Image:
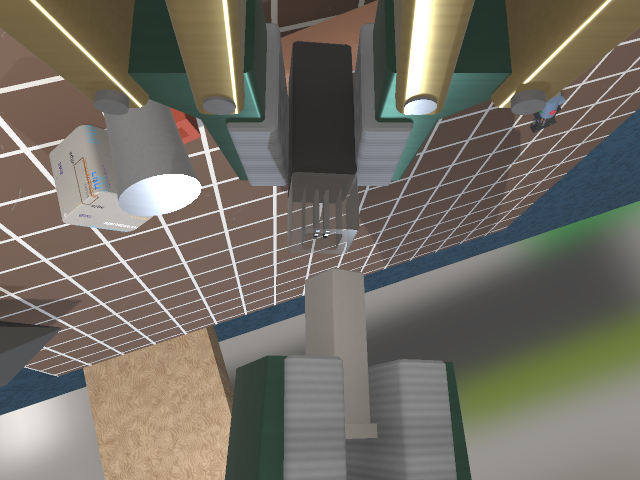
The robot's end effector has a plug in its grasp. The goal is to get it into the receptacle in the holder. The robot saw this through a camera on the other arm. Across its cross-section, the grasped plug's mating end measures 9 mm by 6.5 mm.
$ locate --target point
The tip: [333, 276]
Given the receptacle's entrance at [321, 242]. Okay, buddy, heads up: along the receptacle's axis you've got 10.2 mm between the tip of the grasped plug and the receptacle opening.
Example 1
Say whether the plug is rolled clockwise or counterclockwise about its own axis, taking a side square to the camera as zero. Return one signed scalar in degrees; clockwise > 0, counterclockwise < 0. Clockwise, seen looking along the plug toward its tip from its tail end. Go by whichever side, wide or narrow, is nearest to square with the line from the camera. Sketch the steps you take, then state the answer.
Across its tip, its midline runs from [317, 273] to [349, 278]
Square to the camera, that would run from [314, 276] to [352, 275]
So it's rolled about 35° clockwise
Answer: +35

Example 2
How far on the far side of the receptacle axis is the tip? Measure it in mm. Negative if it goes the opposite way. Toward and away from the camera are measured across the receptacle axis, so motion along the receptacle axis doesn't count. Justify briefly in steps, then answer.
Tip at [333, 276], receptacle at [321, 242]
Gap along the axis ≈ 10.2 mm
Pushed straight in, it lands at [332, 220]
Its miss has a component of 21.2 px towards the camera
Scale that way ≈ 1.9 px/mm
Offset = 21.2 / 1.9 = 11.2 mm
Answer: -11.2

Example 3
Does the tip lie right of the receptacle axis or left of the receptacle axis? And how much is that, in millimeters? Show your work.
Tip at [333, 276], receptacle at [321, 242]
Gap along the axis ≈ 10.2 mm
Pushed straight in, it lands at [332, 220]
Its miss has a component of 11.1 px right
Scale that way ≈ 5.34 px/mm
Offset = 11.1 / 5.34 = 2.1 mm
Answer: right, 2.1 mm

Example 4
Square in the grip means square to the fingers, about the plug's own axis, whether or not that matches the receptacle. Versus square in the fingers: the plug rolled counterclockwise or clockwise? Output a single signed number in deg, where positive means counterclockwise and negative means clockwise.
-10

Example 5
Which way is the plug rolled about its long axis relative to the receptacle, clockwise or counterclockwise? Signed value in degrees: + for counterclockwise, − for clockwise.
-26
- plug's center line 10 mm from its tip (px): [335, 335]
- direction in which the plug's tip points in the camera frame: [-0.02, -0.94, 0.34]
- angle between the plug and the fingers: 0°
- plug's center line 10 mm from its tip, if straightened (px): [335, 335]
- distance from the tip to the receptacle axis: 11.4 mm
